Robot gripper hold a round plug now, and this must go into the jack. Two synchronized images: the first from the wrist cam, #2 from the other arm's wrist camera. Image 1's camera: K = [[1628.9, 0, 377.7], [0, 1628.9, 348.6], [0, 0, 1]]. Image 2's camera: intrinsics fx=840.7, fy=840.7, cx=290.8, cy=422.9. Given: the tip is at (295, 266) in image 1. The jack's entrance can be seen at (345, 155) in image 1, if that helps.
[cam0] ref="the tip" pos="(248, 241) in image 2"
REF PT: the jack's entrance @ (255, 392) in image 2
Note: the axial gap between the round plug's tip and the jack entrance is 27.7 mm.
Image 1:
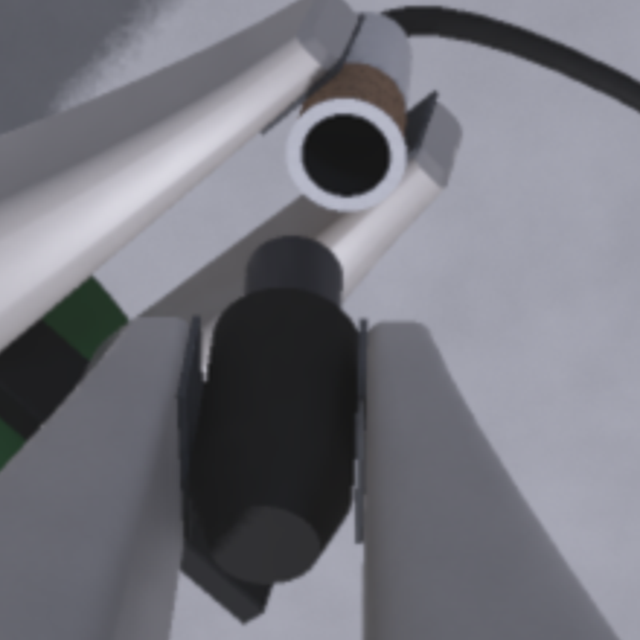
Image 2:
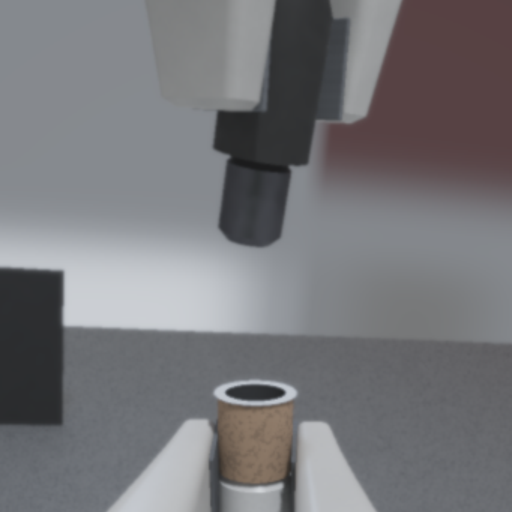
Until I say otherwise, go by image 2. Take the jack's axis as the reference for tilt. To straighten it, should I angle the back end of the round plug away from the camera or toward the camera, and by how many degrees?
Away from the camera, 6.5 degrees
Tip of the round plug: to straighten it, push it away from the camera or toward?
Toward
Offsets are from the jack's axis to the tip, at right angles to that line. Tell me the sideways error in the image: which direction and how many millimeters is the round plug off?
Left, 1 mm
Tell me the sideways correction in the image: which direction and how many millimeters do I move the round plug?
Right, 1 mm
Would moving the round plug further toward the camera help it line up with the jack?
No
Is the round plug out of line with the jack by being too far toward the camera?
Yes
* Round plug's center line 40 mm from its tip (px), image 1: (266, 527)
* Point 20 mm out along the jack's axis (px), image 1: (333, 223)
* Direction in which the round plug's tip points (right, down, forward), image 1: [0.03, -0.64, 0.77]
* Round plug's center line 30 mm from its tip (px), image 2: (276, 47)
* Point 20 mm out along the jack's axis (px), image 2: (255, 283)
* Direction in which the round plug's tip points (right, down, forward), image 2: [-0.17, 0.89, 0.42]
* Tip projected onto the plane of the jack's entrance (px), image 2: (248, 398)
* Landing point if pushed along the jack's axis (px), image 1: (317, 168)
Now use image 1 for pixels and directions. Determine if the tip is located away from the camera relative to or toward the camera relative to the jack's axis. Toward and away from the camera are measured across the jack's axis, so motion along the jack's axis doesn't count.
Away
